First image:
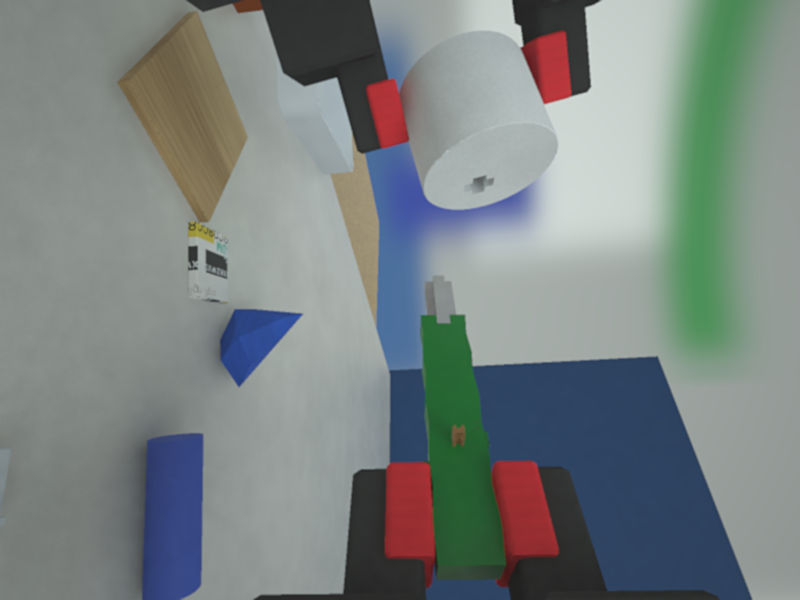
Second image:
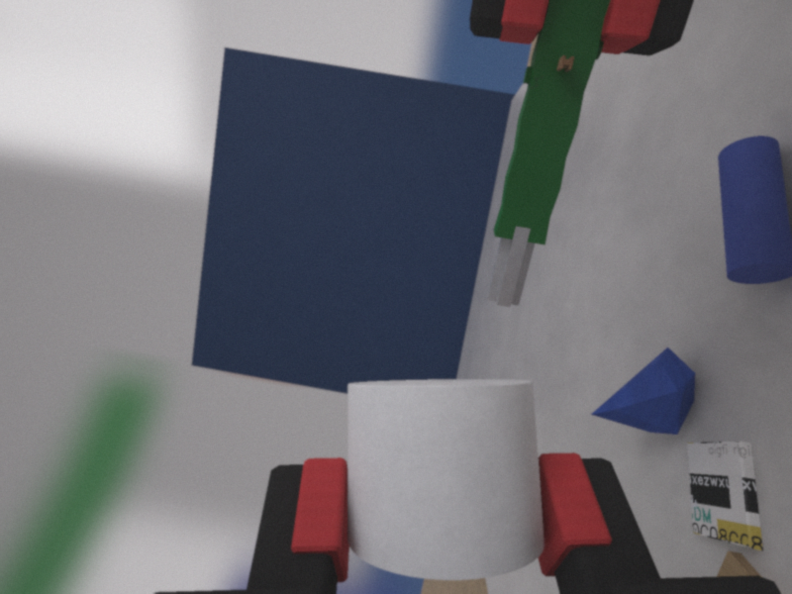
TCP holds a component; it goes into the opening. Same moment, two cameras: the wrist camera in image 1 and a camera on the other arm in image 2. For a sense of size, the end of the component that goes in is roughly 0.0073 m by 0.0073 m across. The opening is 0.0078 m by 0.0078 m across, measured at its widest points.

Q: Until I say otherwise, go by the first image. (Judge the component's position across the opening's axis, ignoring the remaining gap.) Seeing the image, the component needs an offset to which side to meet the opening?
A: The right
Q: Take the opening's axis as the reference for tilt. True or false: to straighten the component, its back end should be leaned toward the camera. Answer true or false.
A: false
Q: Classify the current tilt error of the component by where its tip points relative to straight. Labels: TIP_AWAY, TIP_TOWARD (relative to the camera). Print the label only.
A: TIP_AWAY
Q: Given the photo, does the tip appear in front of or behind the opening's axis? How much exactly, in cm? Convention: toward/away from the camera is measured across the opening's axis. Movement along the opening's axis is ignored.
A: behind, 1.29 cm
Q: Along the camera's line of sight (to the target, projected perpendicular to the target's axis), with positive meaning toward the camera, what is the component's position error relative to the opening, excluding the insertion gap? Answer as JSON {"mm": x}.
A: {"mm": -12.9}
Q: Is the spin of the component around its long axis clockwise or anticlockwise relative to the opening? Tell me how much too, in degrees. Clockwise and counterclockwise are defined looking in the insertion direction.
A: clockwise, 9.2°
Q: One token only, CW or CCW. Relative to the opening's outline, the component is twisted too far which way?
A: CW
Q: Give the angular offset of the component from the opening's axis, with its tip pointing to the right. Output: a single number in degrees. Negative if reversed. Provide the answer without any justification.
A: +3.3
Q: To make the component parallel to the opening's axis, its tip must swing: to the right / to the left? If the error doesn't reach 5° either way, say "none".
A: none
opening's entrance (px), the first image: (478,185)
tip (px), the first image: (437,285)
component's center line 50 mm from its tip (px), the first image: (456,450)
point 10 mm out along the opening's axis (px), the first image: (490,219)
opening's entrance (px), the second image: (447,381)
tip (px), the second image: (502,300)
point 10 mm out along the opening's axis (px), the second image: (445,330)
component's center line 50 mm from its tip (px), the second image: (559,68)
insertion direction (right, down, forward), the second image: [0.02, 0.99, -0.17]
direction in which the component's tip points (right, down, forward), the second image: [-0.13, 0.91, 0.38]
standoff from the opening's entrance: 1.84 cm
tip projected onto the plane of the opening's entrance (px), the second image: (507,378)
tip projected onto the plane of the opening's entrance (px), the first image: (421,227)
